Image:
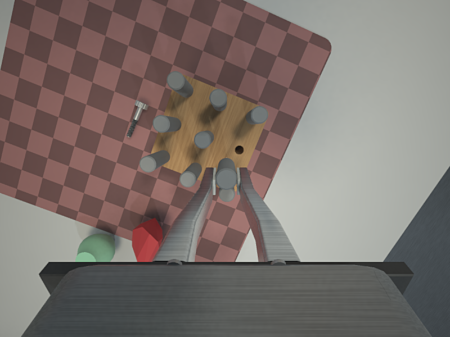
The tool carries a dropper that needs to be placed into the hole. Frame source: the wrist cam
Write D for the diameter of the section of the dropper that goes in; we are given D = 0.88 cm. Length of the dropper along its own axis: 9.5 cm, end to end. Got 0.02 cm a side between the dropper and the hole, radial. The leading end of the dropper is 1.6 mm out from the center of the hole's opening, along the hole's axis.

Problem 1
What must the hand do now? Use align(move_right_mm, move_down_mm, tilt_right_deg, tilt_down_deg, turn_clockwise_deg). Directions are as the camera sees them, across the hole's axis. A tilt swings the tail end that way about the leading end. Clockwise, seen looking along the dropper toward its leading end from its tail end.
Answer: align(13.0, -8.3, 0, 0, 0)
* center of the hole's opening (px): [239, 150]
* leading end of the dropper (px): [226, 158]
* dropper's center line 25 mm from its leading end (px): [226, 162]
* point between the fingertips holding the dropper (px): [226, 174]
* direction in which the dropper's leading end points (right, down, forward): [0.00, -0.19, 0.98]
